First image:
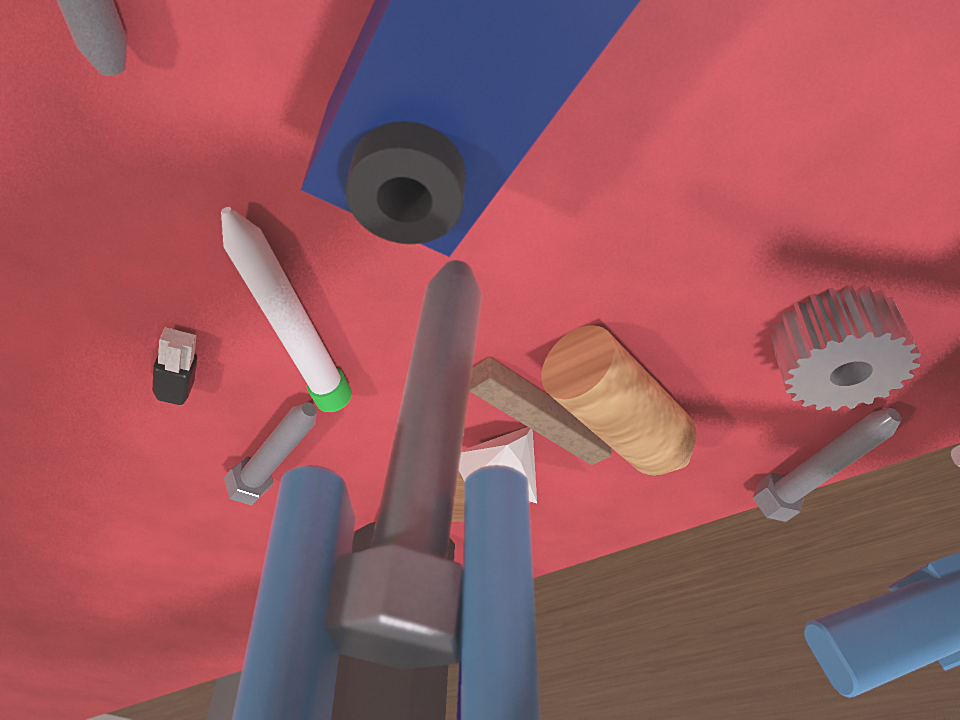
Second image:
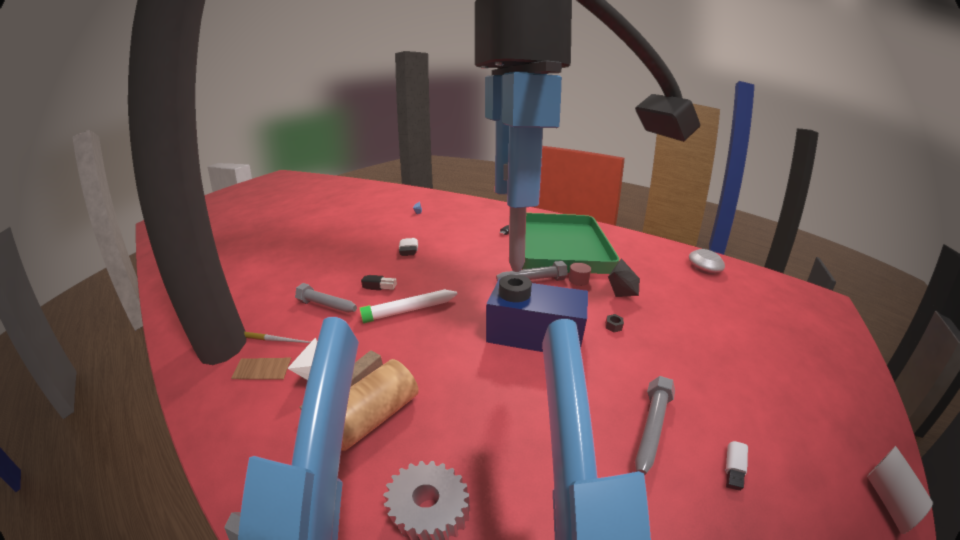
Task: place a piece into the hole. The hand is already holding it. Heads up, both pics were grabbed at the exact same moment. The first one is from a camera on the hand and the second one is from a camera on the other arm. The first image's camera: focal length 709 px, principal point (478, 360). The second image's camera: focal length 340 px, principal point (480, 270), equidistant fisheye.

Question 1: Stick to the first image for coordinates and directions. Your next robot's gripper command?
Swing the piece's rear end 4 degrees to the right, pivoting on its tip. Shift the piece 13.3 mm to the left and 2.6 mm toward the viewer. Then slide it straight in.
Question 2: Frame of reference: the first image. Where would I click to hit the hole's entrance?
(404, 200)
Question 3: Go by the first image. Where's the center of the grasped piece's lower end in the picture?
(457, 271)
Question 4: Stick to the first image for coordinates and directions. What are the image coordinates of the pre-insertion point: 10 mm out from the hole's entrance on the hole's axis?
(399, 229)
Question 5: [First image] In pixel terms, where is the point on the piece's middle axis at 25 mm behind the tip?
(441, 361)
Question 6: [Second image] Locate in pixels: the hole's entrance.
(515, 282)
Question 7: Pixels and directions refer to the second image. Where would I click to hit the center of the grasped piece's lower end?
(516, 270)
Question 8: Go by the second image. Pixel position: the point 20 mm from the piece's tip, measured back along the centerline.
(517, 244)
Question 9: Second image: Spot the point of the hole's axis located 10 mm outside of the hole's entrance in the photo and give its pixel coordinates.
(516, 271)
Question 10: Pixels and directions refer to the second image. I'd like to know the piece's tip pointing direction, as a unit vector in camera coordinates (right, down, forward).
[0.02, 0.91, 0.42]
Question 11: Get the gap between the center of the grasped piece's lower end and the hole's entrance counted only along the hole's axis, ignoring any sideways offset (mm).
18.2 mm
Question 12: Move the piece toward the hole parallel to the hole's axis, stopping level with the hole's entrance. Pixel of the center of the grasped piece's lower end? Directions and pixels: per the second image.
(515, 291)
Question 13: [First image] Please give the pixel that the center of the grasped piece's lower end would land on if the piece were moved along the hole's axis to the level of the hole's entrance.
(461, 217)
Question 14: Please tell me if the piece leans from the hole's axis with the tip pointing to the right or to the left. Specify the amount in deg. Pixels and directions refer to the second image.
Right, 1 degree
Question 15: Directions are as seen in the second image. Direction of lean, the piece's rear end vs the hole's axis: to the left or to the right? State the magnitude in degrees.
Left, 1 degree
